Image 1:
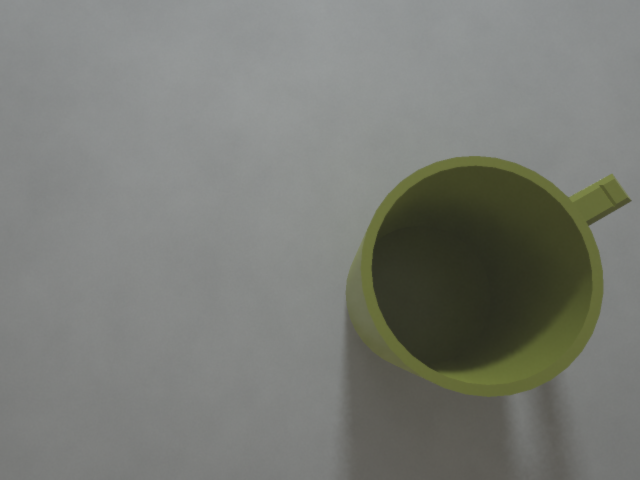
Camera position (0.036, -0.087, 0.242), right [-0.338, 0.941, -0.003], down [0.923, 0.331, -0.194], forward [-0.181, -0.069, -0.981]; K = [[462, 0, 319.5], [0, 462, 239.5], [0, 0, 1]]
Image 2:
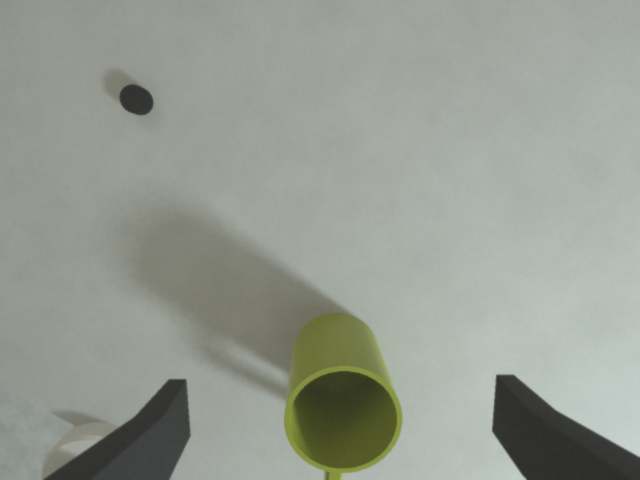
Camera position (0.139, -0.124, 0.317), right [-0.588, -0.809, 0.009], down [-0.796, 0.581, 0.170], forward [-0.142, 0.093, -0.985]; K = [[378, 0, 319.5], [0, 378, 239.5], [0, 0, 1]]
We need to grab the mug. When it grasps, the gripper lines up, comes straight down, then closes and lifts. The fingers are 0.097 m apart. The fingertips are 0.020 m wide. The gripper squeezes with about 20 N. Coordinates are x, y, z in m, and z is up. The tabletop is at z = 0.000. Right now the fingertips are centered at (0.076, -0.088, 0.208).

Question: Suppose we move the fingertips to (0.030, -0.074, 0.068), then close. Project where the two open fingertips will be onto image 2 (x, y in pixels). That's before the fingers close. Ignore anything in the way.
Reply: (281, 346) and (418, 344)

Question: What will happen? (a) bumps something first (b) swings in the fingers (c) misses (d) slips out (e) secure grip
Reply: d

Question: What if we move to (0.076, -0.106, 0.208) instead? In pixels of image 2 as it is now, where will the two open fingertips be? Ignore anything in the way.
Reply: (233, 376) and (542, 372)

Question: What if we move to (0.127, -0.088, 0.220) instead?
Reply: (50, 294) and (414, 289)

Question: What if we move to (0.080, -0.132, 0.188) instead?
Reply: (294, 299) and (564, 296)

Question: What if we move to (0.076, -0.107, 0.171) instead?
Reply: (254, 328) and (490, 325)

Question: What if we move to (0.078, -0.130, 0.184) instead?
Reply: (294, 304) and (555, 300)

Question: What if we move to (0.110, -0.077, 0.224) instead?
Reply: (55, 372) and (419, 367)

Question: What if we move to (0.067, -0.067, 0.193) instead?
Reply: (172, 433) and (438, 429)
